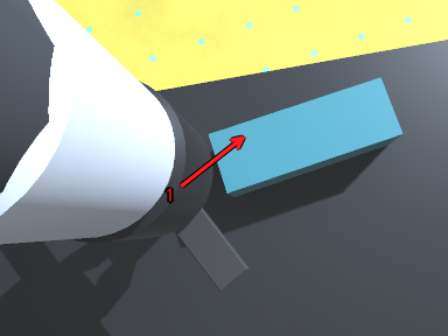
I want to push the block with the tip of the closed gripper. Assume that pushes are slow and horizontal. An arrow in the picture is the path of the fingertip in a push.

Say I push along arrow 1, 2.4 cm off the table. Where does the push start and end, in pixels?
From (182, 185) to (242, 138)

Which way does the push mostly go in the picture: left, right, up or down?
right

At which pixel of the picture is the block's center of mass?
(304, 139)

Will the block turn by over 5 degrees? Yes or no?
Yes
